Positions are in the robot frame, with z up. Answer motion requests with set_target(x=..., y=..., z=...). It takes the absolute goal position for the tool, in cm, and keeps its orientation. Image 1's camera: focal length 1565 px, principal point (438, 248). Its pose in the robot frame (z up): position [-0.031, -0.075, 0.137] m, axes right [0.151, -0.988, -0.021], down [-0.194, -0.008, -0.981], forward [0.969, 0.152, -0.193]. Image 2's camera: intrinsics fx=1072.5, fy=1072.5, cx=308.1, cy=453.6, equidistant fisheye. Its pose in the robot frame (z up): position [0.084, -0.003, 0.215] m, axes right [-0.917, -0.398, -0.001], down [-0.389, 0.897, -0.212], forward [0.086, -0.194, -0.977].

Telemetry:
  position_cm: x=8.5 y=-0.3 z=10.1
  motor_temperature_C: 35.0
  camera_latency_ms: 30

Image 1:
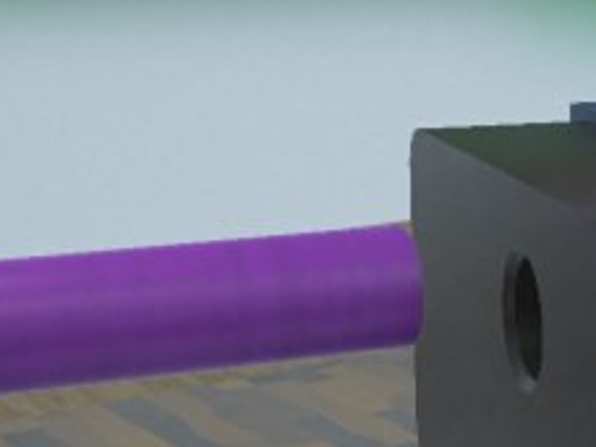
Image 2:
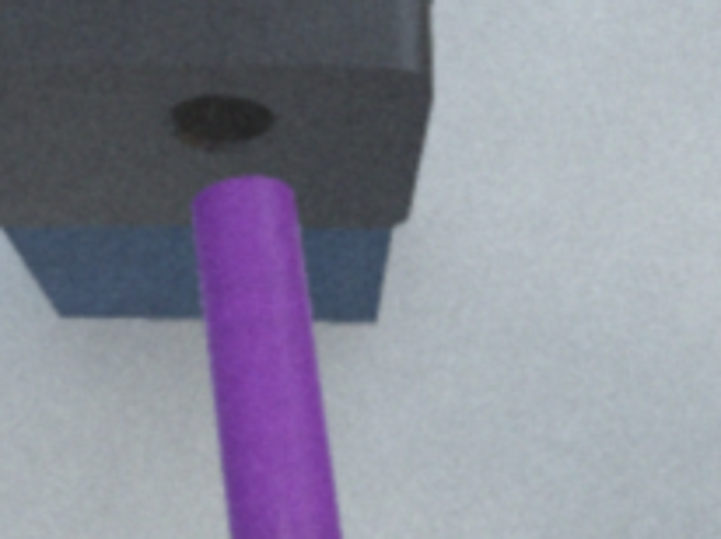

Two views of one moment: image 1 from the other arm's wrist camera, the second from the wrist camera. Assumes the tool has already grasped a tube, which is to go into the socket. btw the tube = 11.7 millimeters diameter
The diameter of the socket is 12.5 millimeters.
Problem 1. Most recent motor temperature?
35.0 C

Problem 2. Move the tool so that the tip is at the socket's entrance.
set_target(x=9.3, y=-1.4, z=9.6)

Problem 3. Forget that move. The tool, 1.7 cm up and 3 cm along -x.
set_target(x=5.5, y=-0.3, z=11.8)
